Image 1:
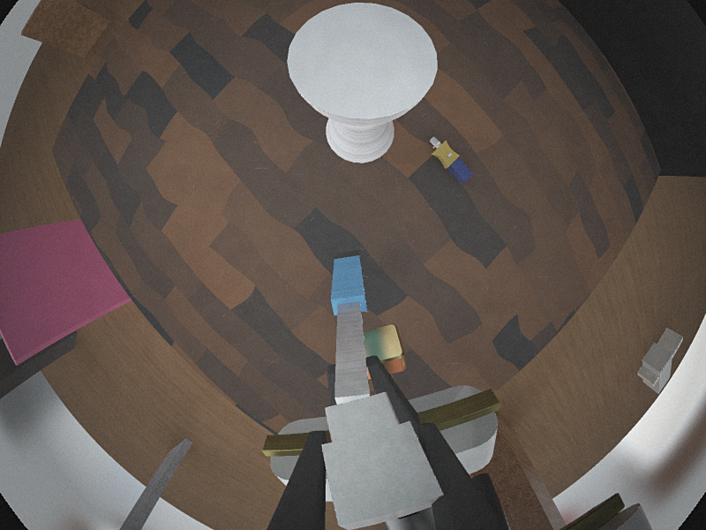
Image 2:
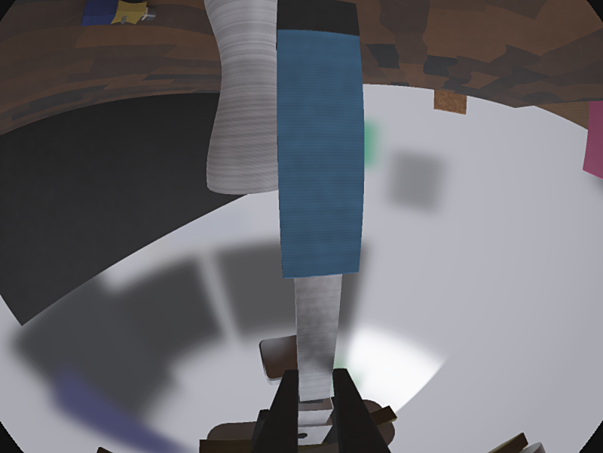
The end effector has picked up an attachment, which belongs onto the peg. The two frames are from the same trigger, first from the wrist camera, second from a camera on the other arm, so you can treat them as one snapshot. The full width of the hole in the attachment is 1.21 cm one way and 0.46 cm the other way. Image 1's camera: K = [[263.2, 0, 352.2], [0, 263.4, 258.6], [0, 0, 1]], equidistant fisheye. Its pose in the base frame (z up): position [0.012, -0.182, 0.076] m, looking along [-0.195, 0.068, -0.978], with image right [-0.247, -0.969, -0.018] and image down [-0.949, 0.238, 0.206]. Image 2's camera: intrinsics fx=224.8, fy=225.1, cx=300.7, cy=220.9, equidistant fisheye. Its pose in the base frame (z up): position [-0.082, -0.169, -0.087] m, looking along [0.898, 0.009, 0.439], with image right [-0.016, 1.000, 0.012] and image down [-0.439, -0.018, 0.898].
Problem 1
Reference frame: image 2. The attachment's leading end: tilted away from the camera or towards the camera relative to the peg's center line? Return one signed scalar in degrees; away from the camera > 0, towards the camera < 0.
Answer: +5

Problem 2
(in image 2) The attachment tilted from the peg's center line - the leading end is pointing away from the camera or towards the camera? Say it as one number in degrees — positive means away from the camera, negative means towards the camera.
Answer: +5

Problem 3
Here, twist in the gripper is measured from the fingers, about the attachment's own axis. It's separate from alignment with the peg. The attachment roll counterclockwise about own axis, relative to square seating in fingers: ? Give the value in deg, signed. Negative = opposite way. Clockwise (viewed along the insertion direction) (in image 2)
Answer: +7

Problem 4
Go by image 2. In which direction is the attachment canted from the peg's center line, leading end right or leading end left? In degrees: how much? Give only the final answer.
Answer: Right, 10°

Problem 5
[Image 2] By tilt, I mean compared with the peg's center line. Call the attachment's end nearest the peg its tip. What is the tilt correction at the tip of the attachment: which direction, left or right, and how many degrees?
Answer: Left, 10°

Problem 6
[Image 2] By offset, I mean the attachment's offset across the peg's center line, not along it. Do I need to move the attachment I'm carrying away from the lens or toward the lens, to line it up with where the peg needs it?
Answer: I need to move it toward the lens.

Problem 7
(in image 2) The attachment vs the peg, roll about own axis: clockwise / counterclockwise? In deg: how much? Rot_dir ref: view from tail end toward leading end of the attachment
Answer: 0°
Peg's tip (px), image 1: (352, 399)
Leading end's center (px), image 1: (358, 409)
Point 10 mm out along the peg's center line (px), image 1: (353, 423)
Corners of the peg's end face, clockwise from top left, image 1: (334, 397), (369, 394), (370, 400), (337, 404)
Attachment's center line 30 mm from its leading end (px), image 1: (385, 493)
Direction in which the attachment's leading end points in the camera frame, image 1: [-0.22, -0.41, 0.89]
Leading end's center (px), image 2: (308, 399)
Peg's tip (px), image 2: (313, 395)
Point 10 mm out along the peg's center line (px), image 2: (313, 406)
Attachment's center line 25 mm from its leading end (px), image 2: (299, 424)
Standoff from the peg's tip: 5.5 mm
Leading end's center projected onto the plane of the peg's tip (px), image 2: (308, 393)
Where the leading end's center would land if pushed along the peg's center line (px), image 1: (357, 396)

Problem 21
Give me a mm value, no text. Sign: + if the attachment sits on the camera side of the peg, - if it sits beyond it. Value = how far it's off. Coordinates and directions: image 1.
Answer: 1.8

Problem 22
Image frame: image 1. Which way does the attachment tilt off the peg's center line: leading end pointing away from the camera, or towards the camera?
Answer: Towards

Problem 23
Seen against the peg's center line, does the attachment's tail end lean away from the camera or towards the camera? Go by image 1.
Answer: Away
